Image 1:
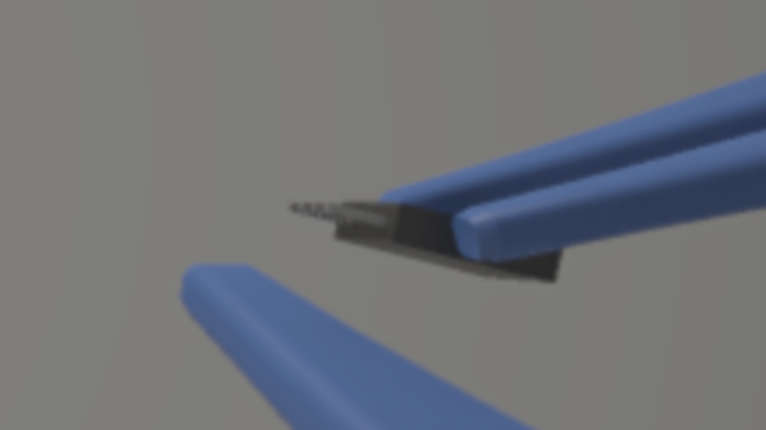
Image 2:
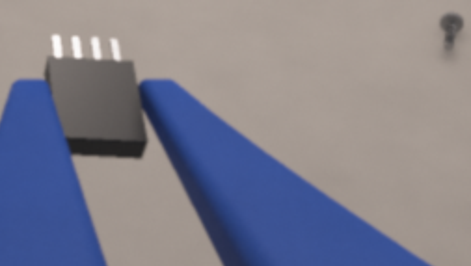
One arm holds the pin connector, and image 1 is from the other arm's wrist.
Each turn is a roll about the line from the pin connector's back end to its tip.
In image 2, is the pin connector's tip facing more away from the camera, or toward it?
Away
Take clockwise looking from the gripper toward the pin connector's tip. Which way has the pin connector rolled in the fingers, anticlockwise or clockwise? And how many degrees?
5° clockwise
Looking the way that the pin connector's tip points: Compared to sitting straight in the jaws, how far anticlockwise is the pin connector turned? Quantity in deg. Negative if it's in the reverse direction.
-5
